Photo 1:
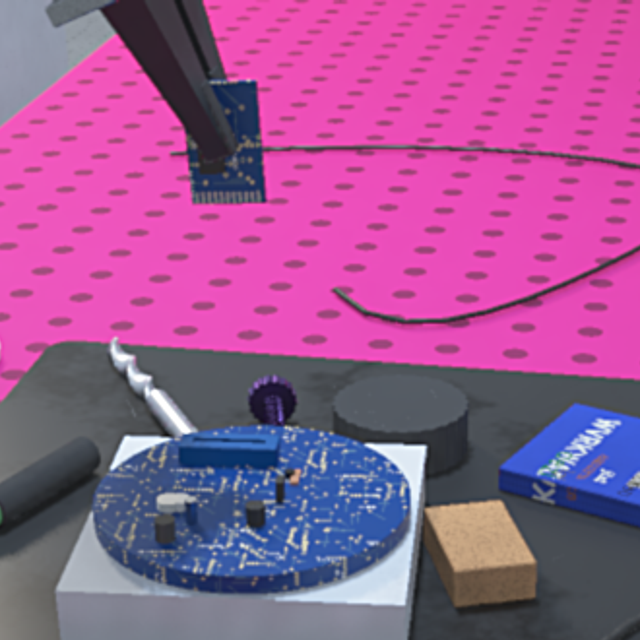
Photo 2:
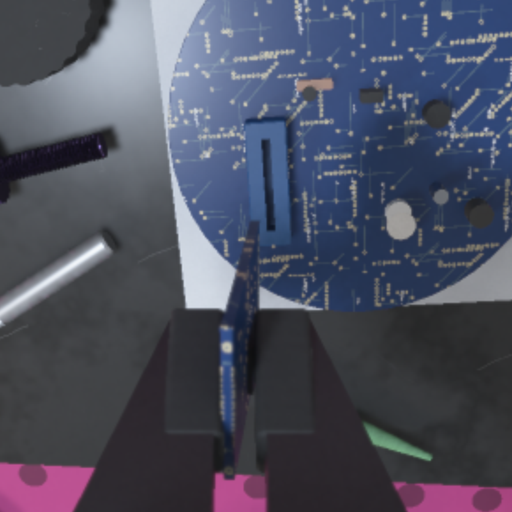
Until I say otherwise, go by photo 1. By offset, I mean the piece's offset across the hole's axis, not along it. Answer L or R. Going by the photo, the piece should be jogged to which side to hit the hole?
L
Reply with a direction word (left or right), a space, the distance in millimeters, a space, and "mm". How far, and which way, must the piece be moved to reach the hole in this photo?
left 3.8 mm
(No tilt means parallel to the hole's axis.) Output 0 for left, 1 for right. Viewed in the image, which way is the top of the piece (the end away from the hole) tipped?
0
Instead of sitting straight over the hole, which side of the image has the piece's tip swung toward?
Right
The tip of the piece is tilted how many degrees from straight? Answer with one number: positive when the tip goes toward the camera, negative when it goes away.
+4.3°
